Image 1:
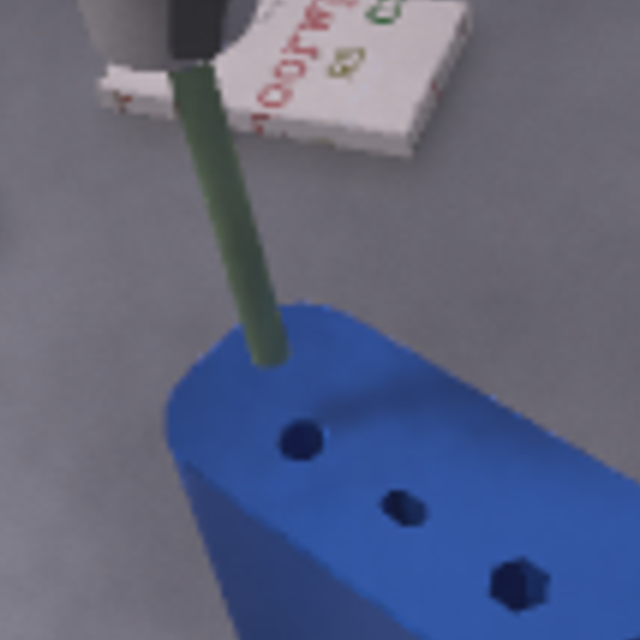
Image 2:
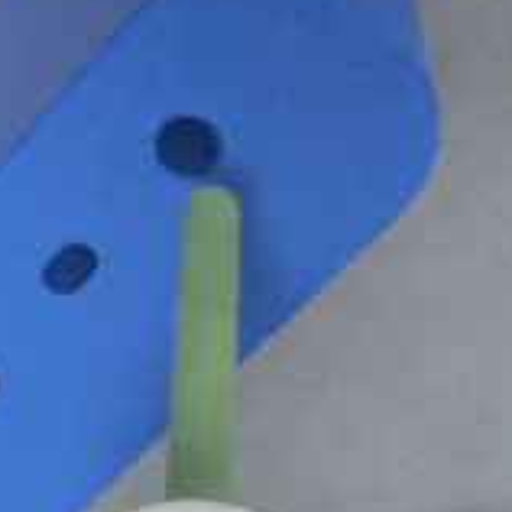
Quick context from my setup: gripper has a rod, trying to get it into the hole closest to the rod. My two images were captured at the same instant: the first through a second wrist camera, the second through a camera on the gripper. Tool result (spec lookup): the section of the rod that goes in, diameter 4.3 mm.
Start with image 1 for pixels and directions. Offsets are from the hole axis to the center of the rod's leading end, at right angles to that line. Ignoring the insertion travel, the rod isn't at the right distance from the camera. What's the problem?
It's too far from the camera.

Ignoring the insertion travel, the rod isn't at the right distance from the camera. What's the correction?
Bring it closer to the camera.

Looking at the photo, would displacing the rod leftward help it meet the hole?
No

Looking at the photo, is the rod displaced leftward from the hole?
Yes
